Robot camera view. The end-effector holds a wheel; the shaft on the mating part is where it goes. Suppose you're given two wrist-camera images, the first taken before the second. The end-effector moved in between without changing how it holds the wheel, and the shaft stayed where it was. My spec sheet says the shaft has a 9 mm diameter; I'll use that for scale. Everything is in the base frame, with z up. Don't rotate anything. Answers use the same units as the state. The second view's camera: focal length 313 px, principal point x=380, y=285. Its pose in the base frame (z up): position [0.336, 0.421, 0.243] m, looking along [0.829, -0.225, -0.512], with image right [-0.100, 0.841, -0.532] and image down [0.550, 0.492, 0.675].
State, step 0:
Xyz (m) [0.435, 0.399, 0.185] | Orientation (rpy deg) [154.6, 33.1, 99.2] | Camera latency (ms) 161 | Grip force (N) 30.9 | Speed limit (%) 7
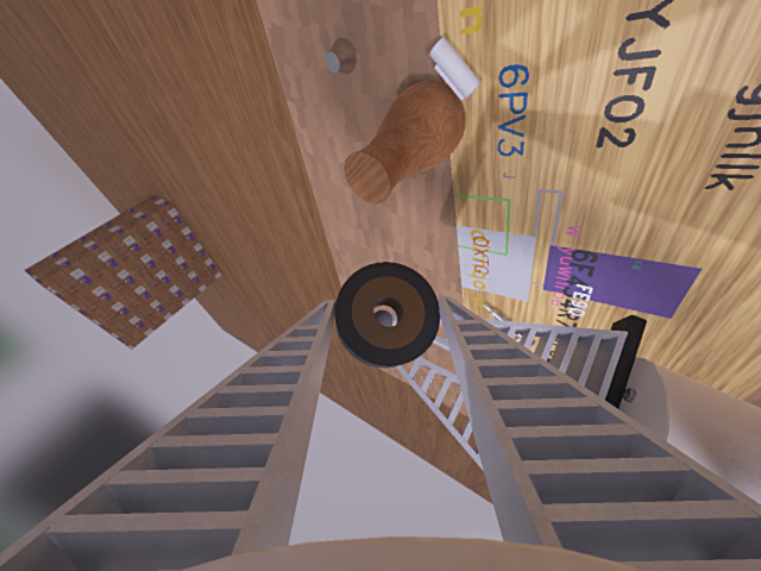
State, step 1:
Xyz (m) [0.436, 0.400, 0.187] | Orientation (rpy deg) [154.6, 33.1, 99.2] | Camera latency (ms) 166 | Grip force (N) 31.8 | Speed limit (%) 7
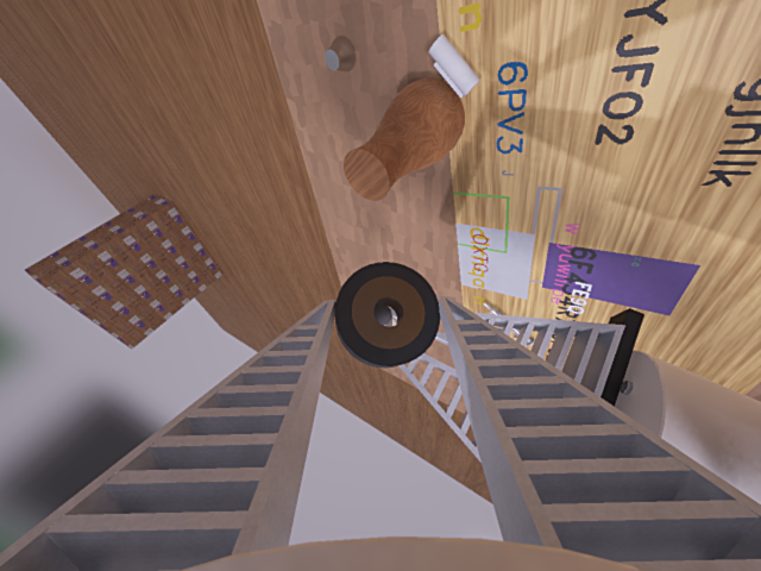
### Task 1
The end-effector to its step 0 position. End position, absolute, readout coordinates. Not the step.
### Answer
[0.435, 0.399, 0.185]
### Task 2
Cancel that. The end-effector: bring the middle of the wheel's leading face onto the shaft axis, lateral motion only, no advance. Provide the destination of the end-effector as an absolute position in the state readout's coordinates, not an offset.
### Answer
[0.435, 0.398, 0.186]
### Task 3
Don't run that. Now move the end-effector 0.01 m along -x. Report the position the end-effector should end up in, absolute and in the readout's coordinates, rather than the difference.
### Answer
[0.426, 0.400, 0.187]
